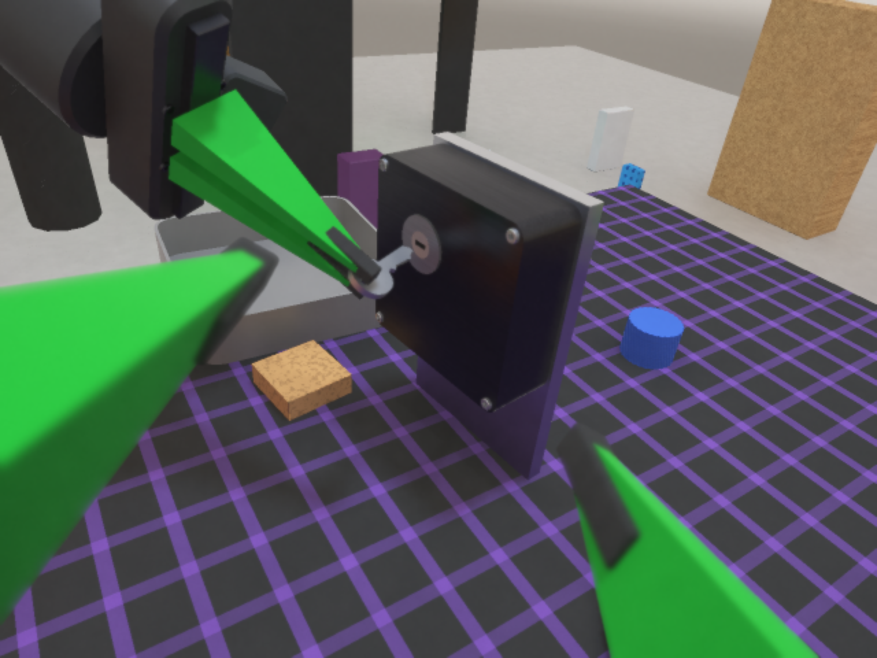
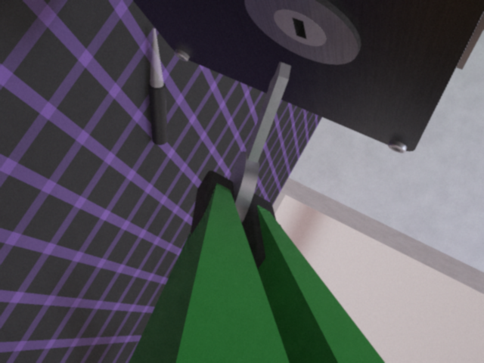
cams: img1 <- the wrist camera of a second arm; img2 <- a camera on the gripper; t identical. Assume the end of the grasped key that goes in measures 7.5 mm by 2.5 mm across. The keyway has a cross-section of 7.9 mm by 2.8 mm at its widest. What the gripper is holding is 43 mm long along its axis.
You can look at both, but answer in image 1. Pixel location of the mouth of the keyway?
[420, 244]
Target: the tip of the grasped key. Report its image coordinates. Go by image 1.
[410, 251]
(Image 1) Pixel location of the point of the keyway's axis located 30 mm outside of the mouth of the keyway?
[368, 260]
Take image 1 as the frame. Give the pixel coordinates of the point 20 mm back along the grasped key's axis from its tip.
[387, 266]
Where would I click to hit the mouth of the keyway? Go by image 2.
[299, 28]
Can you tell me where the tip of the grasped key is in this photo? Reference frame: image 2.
[285, 63]
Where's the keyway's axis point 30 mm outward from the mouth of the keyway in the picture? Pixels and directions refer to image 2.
[238, 141]
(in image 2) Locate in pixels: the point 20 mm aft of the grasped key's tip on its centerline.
[256, 142]
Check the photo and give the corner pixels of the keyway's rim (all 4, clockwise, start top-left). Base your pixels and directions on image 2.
[292, 17], [303, 21], [306, 39], [296, 35]
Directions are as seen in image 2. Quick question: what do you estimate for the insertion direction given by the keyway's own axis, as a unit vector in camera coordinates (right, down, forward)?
[0.47, -0.88, 0.08]
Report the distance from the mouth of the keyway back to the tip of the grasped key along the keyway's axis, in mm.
8.2
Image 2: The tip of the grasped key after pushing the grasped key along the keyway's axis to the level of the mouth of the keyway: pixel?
[301, 34]
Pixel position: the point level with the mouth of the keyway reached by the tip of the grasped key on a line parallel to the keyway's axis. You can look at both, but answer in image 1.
[423, 246]
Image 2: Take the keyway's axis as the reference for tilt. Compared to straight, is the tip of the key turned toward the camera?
Yes
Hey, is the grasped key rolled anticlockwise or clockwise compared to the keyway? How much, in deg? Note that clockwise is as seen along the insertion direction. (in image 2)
30.1° clockwise
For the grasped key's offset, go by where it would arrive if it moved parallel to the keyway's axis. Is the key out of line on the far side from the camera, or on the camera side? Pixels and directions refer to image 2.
On the far side from the camera, 2.3 mm.
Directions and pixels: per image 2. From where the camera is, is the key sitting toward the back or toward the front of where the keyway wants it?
back
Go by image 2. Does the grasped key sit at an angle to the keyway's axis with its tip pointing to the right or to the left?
left
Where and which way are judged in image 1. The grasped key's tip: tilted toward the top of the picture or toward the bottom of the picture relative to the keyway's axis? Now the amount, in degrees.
10.7° up
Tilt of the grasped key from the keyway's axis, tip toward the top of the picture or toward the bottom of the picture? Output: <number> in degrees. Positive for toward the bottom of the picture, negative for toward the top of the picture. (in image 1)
-10.7
